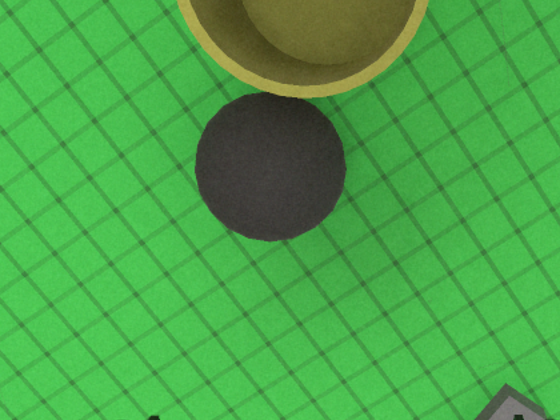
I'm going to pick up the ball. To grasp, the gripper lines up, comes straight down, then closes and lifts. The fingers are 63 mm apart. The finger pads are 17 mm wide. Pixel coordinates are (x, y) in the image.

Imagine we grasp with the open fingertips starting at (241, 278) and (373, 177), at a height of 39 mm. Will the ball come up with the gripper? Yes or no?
No
